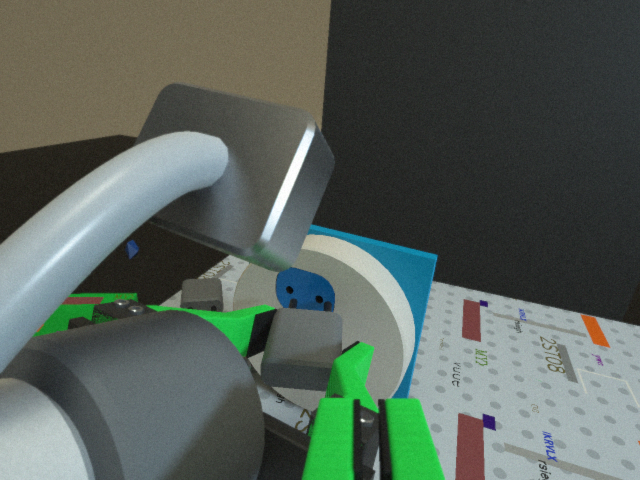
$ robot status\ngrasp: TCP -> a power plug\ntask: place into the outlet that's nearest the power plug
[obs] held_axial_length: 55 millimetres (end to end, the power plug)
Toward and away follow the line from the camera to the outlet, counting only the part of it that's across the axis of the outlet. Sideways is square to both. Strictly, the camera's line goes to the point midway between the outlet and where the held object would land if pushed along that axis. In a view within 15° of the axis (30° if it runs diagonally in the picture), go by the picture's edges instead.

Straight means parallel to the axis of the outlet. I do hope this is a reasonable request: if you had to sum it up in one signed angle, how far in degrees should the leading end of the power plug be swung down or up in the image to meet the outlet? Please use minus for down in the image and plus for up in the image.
-21°
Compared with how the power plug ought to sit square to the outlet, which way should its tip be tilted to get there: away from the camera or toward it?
Toward it
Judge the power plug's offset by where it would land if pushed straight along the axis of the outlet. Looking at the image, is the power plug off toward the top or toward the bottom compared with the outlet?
It's off toward the bottom of the image.
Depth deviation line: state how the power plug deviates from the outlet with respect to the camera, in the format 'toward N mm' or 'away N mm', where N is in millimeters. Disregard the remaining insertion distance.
toward 3 mm
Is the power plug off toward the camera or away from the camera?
toward the camera
